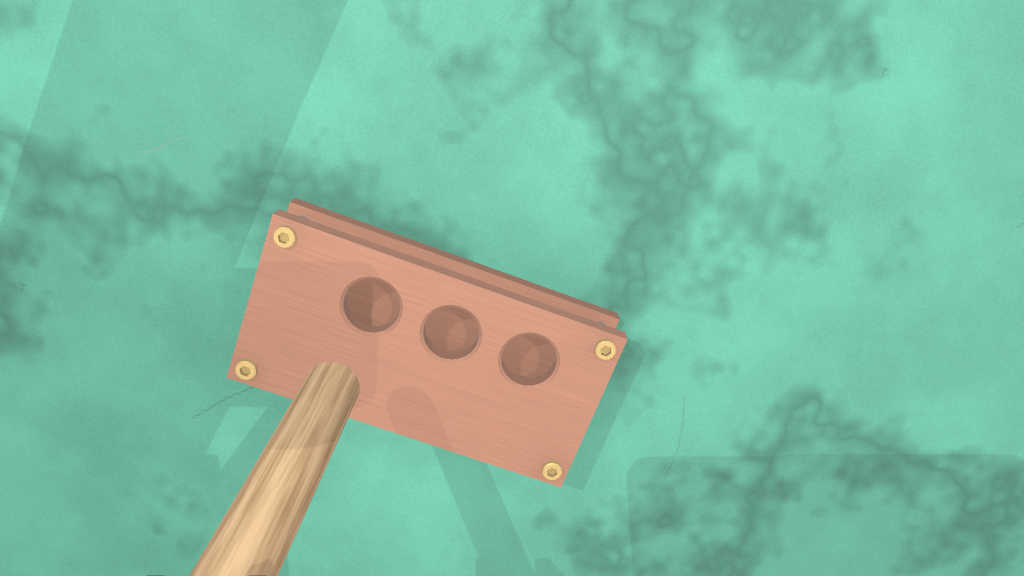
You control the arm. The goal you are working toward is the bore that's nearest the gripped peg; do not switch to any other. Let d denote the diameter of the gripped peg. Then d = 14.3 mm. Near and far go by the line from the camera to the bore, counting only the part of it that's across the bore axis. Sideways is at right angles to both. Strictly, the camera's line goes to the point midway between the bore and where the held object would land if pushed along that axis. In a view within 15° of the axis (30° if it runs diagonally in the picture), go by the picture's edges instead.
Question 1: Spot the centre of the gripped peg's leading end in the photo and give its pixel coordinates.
[333, 385]

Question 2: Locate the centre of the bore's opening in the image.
[371, 307]

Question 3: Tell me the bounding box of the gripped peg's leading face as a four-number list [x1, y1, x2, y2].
[306, 361, 359, 408]

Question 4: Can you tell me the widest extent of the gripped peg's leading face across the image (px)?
54

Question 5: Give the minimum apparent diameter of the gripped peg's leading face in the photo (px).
45

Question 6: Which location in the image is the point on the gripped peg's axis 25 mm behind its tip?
[304, 440]

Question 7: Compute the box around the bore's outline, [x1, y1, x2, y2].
[342, 279, 399, 333]

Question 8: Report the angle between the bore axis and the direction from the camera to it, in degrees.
21.7

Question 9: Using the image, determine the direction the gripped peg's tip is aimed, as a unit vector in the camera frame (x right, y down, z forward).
[0.05, -0.40, 0.91]

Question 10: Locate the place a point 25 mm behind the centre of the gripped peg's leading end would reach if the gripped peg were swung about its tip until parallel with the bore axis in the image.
[309, 431]

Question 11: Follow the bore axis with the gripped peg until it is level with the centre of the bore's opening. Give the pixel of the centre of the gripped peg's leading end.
[363, 328]

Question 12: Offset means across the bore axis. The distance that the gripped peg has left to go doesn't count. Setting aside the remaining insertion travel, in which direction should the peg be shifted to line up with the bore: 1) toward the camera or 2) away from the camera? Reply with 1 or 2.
1

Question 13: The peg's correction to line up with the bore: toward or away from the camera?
Toward

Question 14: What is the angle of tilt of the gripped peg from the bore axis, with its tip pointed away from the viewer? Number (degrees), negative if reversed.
-6.9

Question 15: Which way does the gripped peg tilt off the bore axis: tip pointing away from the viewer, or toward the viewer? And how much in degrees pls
6.9 deg toward
